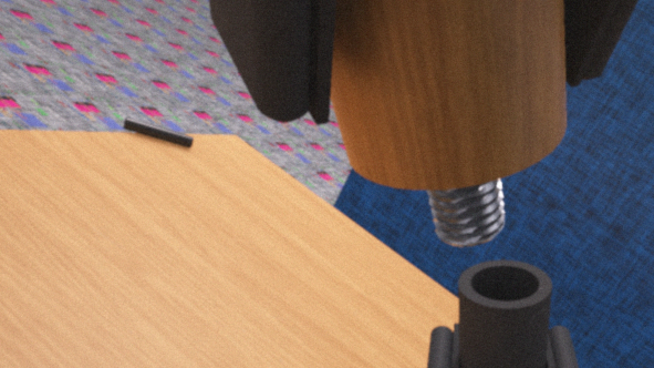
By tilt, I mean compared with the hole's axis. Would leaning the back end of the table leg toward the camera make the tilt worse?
Yes
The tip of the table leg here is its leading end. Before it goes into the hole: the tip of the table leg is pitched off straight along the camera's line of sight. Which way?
Away from the lens
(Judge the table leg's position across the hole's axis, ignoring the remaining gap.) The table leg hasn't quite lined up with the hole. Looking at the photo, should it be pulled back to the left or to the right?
It should be pulled back to the right.
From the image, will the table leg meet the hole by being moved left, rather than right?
No
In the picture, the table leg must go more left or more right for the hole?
More right
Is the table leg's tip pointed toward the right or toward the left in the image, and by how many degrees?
Toward the right, 7°
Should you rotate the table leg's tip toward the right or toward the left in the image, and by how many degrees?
Toward the left, 7°
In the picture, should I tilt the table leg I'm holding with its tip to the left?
Yes
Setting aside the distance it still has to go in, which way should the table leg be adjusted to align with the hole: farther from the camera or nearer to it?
Farther
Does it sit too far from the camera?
No.
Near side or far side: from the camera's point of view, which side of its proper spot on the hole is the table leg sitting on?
Near side
